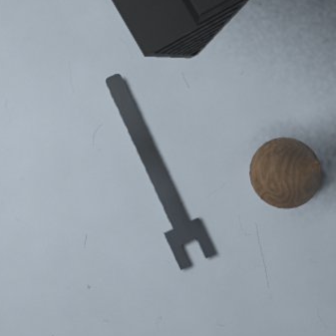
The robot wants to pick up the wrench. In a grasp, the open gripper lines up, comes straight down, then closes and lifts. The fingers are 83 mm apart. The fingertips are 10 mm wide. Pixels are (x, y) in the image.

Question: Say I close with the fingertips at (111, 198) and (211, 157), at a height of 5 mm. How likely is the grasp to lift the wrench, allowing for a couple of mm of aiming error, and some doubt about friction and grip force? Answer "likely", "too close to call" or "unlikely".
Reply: too close to call
